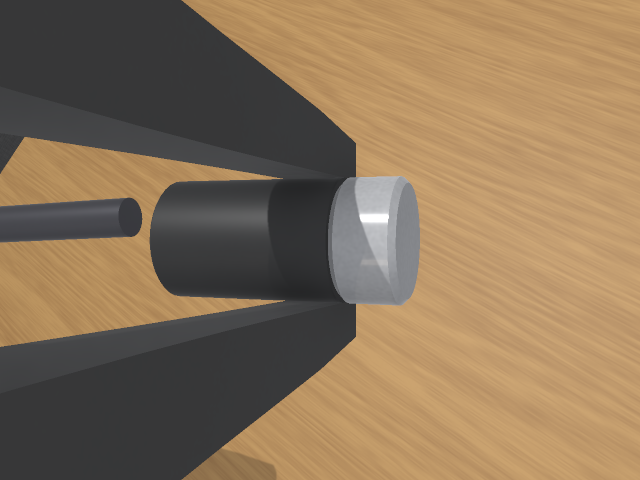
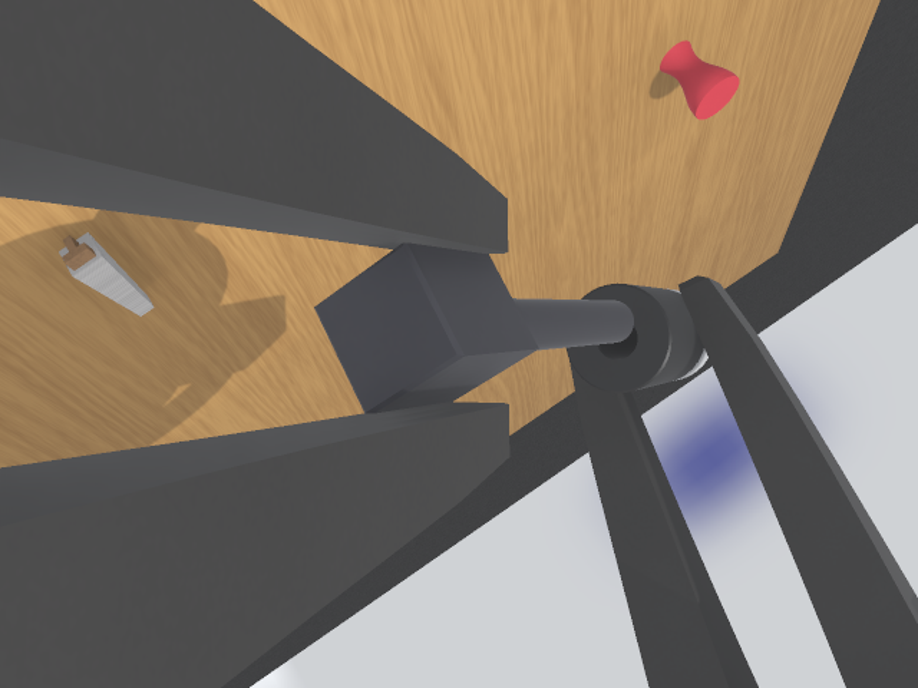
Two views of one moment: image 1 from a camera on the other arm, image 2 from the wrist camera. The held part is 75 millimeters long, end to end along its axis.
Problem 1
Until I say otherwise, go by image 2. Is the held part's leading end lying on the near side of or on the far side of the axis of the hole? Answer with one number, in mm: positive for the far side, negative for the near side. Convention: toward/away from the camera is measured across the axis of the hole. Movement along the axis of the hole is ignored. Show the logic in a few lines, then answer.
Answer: Image 2: tip at [613, 321], hole at [616, 338]
Image 1: tip at [130, 217], hole at [181, 238]
Let g be the gap along the axis, d the offset away from image 2's camera, and s the offset downward in image 2
s ≈ -3.1 mm
In image 2 it looks 0.4 mm out along the axis: 0.28 g + 0.96 d + 0.03 s = 0.4
In image 1 it looks 9.5 mm out along the axis: 0.86 g - 0.2 d + 0.48 s = 9.5
Solving: g = 12.1 mm, d = -3.0 mm
So: -3.0

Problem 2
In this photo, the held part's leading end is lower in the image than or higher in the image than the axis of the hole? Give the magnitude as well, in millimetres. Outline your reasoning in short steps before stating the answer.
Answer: Tip at [613, 321], hole at [616, 338]
Gap along the axis ≈ 12.2 mm
Pushed straight in, it lands at [631, 321]
Its miss has a component of 16.3 px toward the top of the picture
Scale that way ≈ 5.26 px/mm
Offset = 16.3 / 5.26 = 3.1 mm
So: 3.1 mm higher

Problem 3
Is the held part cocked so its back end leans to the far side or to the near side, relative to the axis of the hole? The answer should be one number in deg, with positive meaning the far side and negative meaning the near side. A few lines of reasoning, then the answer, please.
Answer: If it were straight, the held part would be seen about 17° from end-on
It's seen about 19° from end-on
Its back end leans 19 - 17 = 2° to the far side, so its tip points to the near side
So: 2

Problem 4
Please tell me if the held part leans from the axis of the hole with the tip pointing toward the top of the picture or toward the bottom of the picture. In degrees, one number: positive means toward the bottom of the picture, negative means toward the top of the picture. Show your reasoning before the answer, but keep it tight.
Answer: Tip at [613, 321]
50 mm back along its center line: [488, 326]
If it were straight, that would be at [503, 322]
The difference has a component of 3.6 px toward the bottom of the picture
At about 7.63 px/mm, that's 3.6 / 7.63 = 0.5 mm
Its back end leans asin(0.5 / 50) = 1° that way, so its tip points toward the top of the picture
So: -1
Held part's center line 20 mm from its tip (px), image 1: [47, 221]
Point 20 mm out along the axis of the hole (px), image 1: [90, 238]
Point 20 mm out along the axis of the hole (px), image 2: [583, 340]
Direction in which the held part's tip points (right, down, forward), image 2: [0.47, -0.03, 0.88]
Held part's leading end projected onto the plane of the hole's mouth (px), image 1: [186, 217]
